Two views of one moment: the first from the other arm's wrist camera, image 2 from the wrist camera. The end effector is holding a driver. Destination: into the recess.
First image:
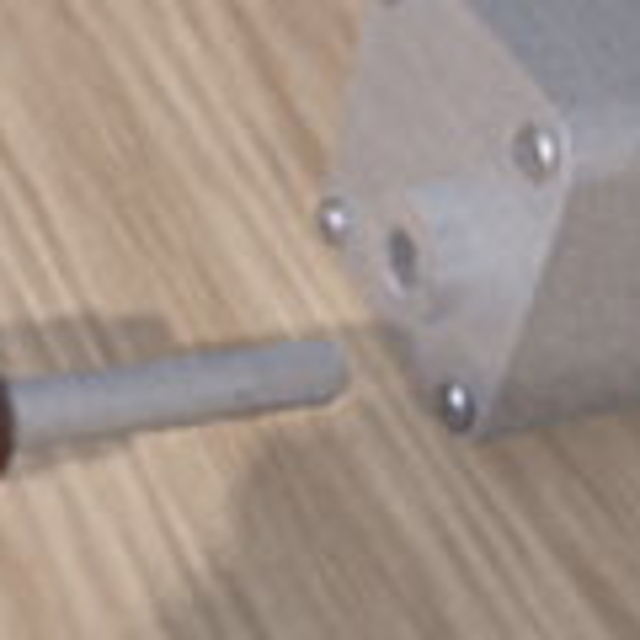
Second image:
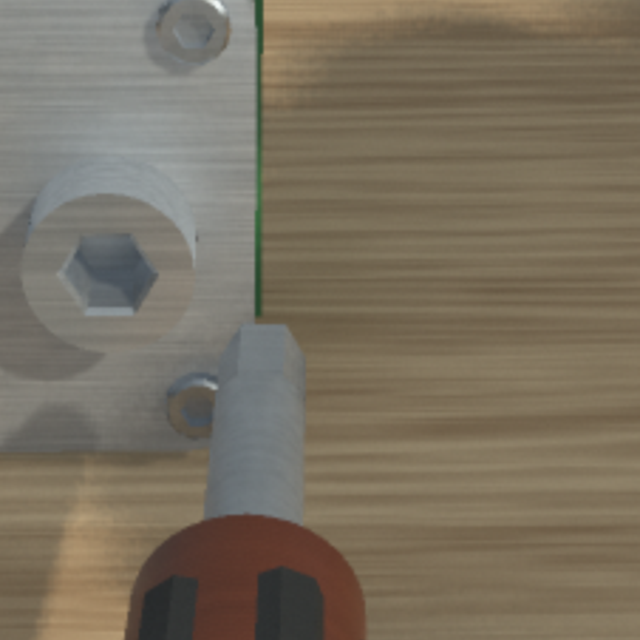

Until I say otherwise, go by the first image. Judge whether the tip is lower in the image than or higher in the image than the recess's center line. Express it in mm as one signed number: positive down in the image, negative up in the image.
10

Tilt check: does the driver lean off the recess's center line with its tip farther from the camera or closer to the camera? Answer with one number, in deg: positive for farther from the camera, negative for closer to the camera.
-1

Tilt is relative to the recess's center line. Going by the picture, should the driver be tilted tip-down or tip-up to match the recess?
tip-up

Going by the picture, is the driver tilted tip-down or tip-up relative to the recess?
tip-down

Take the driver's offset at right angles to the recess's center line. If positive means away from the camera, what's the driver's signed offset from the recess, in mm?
-9 mm

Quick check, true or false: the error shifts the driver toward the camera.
True
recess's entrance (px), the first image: (399, 259)
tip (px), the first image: (333, 370)
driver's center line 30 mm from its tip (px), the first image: (58, 409)
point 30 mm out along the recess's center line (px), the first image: (152, 303)
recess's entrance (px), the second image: (108, 275)
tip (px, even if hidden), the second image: (263, 355)
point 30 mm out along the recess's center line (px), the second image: (90, 441)
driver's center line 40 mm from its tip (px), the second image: (246, 624)
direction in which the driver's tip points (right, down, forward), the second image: [0.04, -0.50, 0.87]
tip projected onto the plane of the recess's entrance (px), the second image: (259, 280)
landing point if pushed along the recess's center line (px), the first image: (454, 346)
